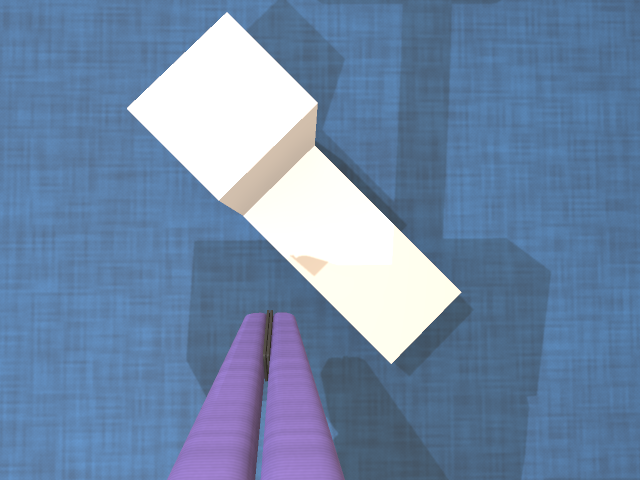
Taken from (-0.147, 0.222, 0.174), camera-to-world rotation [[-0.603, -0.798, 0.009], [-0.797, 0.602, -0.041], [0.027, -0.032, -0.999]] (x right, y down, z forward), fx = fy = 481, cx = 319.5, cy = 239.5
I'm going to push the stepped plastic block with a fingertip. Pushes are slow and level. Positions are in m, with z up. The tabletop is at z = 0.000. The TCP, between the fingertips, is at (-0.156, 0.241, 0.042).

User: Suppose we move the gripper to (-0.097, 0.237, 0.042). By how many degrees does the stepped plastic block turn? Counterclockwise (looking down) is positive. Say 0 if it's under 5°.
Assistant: 0
